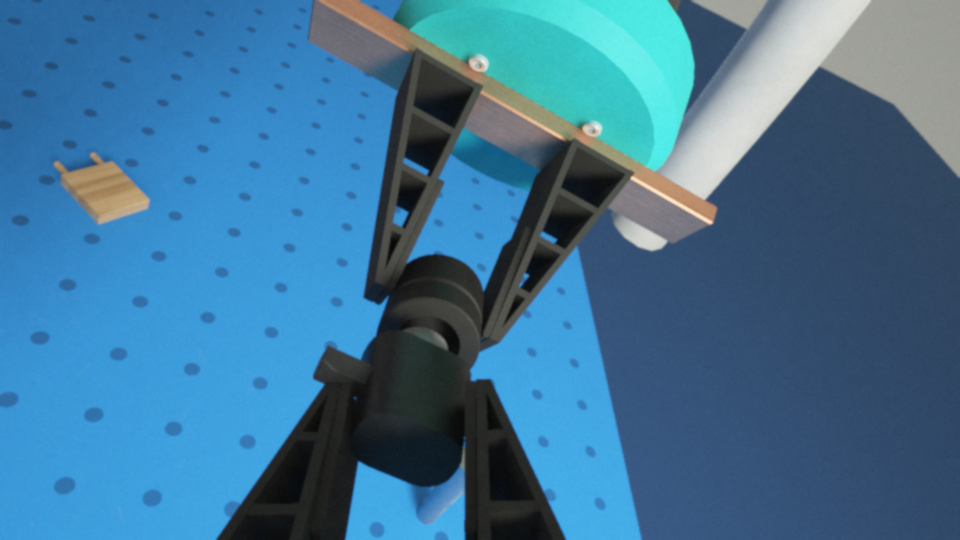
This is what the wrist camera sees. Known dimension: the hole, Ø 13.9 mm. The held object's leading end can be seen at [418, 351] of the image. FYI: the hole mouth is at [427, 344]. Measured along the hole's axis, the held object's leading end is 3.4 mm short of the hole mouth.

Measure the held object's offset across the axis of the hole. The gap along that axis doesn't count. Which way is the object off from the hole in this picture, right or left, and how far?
Left, 1.6 mm

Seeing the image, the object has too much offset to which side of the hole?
The left

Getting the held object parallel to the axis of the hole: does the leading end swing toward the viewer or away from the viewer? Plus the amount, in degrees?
Away, 1°

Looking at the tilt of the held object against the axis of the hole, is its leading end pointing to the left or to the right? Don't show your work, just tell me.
Left

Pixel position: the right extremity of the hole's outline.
[458, 350]

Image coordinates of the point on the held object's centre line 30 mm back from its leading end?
[406, 450]

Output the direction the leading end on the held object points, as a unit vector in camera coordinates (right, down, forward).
[-0.01, -0.46, 0.89]

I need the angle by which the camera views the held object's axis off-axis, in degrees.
35°

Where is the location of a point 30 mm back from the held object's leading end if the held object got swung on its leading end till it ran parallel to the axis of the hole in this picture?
[396, 446]

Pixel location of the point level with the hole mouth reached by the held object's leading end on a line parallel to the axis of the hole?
[420, 342]
